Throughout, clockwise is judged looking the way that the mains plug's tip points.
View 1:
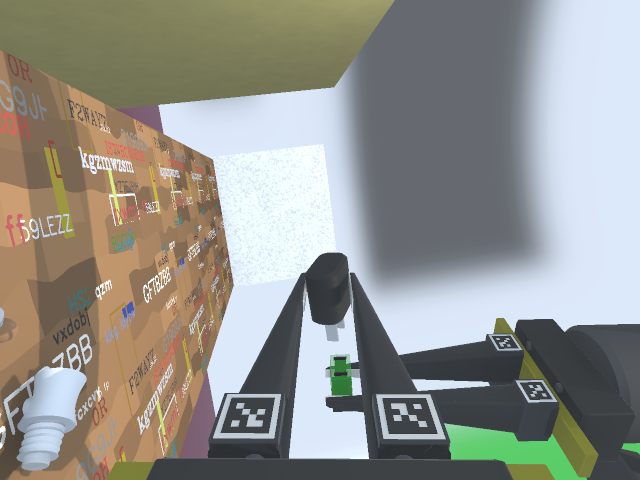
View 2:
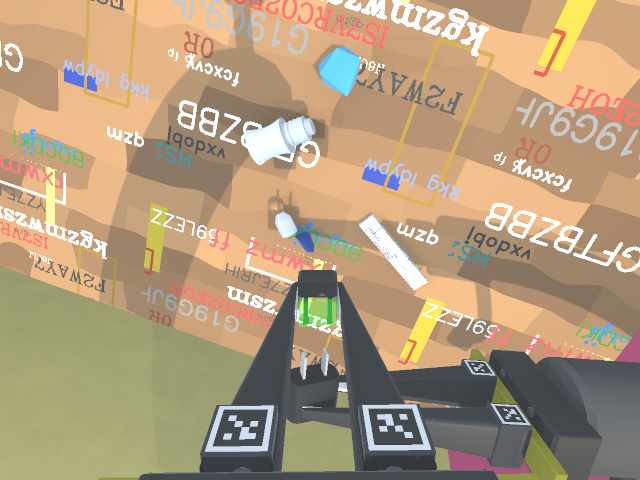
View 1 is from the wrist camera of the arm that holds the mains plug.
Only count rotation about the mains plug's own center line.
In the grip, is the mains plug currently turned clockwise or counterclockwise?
Clockwise
